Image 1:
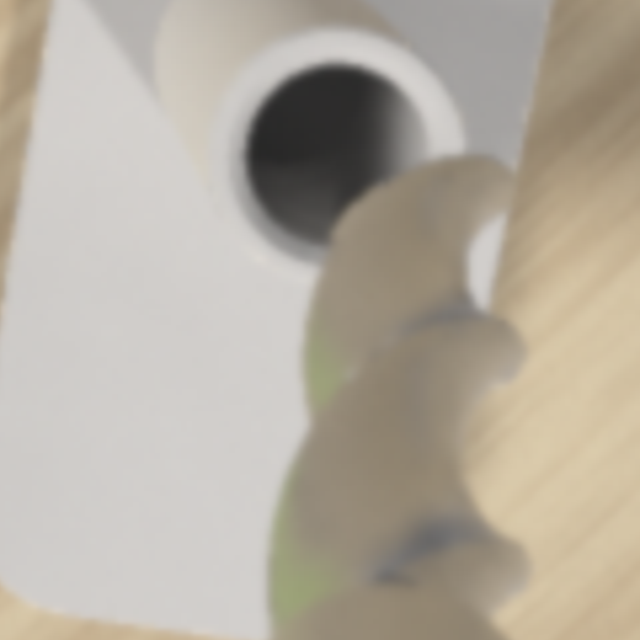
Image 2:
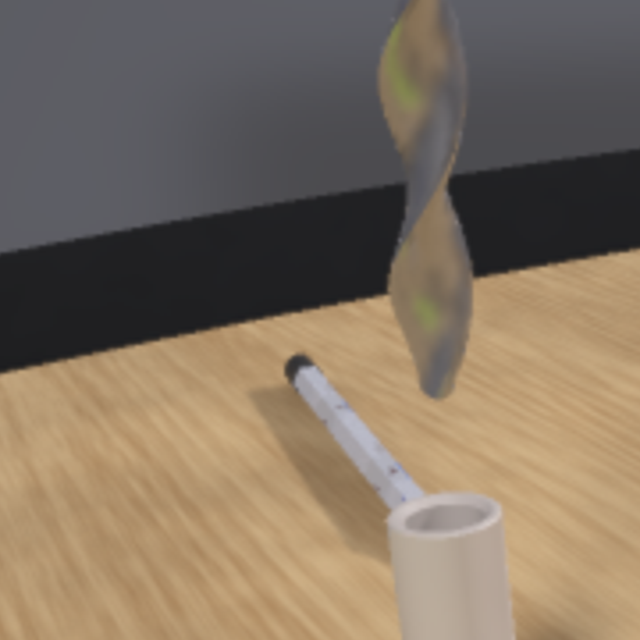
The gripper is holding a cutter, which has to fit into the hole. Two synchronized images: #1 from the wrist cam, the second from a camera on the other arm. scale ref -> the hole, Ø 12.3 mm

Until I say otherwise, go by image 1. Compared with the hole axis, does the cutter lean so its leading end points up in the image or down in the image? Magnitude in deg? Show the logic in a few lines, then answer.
Leading end at x=424, y=212
50 mm back along its center line: x=404, y=516
If it were straight, that would be at x=591, y=416
The difference has a component of 93.6 px down in the image
At about 20.66 px/mm, that's 93.6 / 20.66 = 4.5 mm
Its rear end leans asin(4.5 / 50) = 5° that way, so its leading end points up in the image
Answer: Up, 5 degrees
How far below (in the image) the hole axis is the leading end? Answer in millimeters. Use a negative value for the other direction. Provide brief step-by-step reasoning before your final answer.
Leading end at x=424, y=212, hole at x=339, y=158
Gap along the axis ≈ 19.6 mm
Pushed straight in, it lands at x=378, y=155
Its miss has a component of 1.0 px up in the image
Scale that way ≈ 15.2 px/mm
Offset = 1.0 / 15.2 = 0.1 mm
Answer: -0.1
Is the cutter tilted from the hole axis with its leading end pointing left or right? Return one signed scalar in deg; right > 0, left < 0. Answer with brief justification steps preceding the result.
Leading end at x=424, y=212
50 mm back along its center line: x=404, y=516
If it were straight, that would be at x=591, y=416
The difference has a component of 186.0 px left
At about 21.13 px/mm, that's 186.0 / 21.13 = 8.8 mm
Its rear end leans asin(8.8 / 50) = 10° that way, so its leading end points right
Answer: 10
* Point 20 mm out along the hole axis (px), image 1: x=383, y=217
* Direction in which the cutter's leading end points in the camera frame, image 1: [-0.06, -0.41, 0.91]
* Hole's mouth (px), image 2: x=443, y=512
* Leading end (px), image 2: x=436, y=379
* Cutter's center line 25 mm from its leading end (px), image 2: x=427, y=219
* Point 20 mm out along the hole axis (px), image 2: x=430, y=382
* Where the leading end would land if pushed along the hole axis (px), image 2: x=448, y=506
